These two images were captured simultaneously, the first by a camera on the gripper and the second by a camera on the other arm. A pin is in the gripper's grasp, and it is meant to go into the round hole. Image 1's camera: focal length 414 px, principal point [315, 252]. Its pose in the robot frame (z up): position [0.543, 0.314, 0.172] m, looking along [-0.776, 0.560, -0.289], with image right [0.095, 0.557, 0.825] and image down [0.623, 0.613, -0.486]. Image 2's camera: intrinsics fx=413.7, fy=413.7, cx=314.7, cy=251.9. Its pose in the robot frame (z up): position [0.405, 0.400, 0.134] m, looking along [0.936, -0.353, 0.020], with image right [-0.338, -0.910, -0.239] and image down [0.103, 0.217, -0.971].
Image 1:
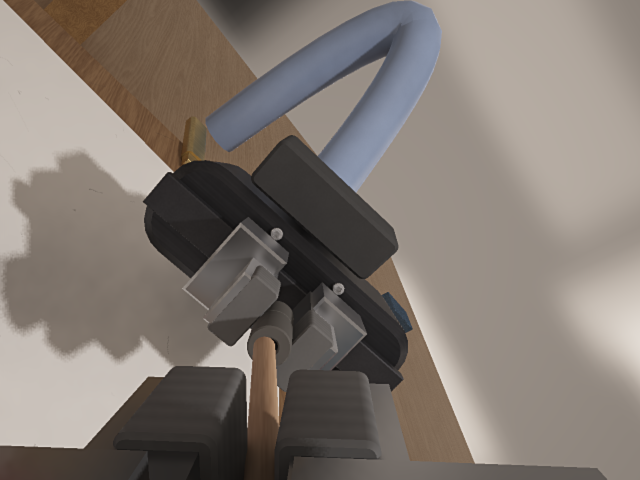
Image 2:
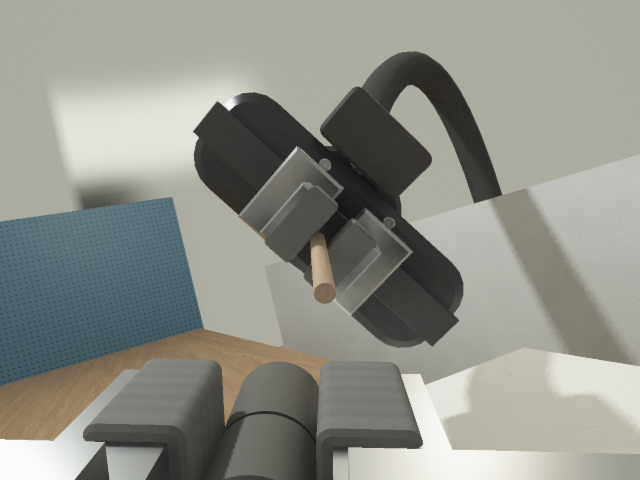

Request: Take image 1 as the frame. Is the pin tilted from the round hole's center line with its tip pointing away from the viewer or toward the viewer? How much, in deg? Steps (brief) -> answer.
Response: If it were straight, the pin would be seen about 24° from end-on
It's seen about 23° from end-on
Its back end leans 24 - 23 = 1° toward the viewer, so its tip points away from the viewer
Answer: 1 degree away
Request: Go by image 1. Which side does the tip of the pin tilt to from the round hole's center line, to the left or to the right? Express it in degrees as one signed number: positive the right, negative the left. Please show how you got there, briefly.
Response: Tip at [264, 346]
30 mm back along its center line: [263, 430]
If it were straight, that would be at [243, 432]
The difference has a component of 18.7 px to the right
At about 6.96 px/mm, that's 18.7 / 6.96 = 2.7 mm
Its back end leans asin(2.7 / 30) = 5° that way, so its tip points to the left
Answer: -5
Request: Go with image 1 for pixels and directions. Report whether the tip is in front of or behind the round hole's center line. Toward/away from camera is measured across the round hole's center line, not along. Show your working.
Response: Image 1: tip at [264, 346], round hole at [269, 347]
Image 2: tip at [324, 293], round hole at [280, 397]
Let g be the gap along the axis, d the offset away from image 1's camera, and s the offset to the right in image 1
s ≈ -1.2 mm
In image 1 it looks 0.1 mm out along the axis: 0.41 g + 0.91 d + 0.01 s = 0.1
In image 2 it looks 21.6 mm out along the axis: 0.53 g - 0.81 d + 0.26 s = 21.6
Solving: g = 24.6 mm, d = -11.0 mm
Answer: in front
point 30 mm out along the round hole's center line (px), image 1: [256, 406]
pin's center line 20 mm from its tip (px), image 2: [320, 264]
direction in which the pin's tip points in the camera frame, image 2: [0.03, 0.27, -0.96]
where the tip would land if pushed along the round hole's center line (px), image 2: [322, 344]
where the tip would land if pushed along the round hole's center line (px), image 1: [272, 309]
